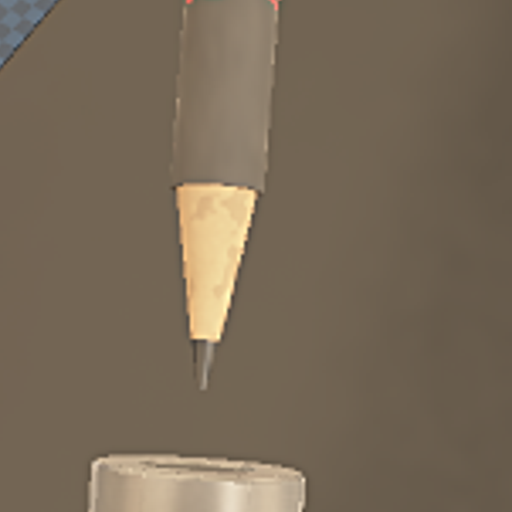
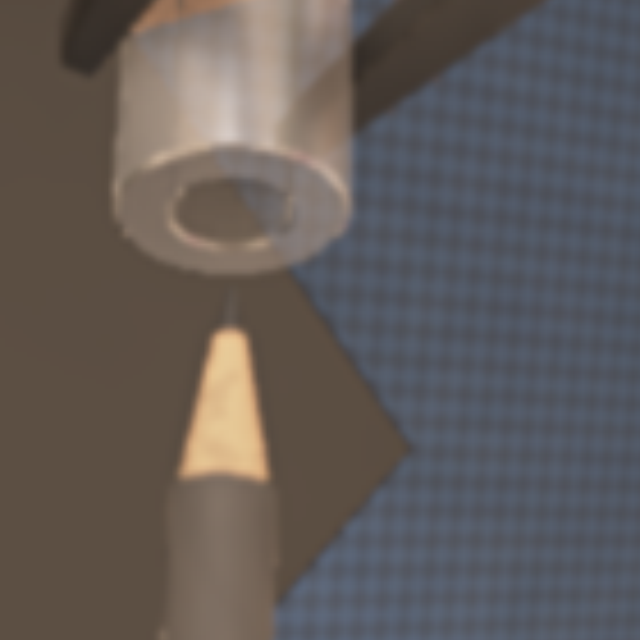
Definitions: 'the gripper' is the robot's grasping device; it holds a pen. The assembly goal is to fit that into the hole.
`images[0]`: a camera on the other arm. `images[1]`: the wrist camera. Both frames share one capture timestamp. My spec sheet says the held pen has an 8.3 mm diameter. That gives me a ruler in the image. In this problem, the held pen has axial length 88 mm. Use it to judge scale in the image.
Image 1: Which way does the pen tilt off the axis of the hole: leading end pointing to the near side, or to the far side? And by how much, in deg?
Near side, 1 degree
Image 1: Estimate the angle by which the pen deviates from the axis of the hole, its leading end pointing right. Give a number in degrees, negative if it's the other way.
-1
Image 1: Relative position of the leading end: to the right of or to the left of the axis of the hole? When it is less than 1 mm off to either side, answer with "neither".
neither
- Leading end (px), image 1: (201, 389)
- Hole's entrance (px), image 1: (197, 465)
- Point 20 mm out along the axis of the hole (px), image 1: (211, 243)
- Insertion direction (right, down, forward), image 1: [-0.06, 1.00, 0.06]
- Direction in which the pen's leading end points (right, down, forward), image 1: [-0.07, 1.00, 0.05]
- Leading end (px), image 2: (231, 290)
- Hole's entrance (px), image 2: (231, 215)
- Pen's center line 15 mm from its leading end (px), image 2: (224, 461)
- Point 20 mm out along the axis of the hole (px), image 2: (226, 438)
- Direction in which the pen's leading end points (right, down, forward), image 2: [0.06, -0.94, 0.33]
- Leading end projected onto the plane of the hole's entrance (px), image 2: (233, 215)
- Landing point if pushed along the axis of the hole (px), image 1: (196, 466)
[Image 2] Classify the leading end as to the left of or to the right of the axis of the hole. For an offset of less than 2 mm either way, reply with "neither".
neither
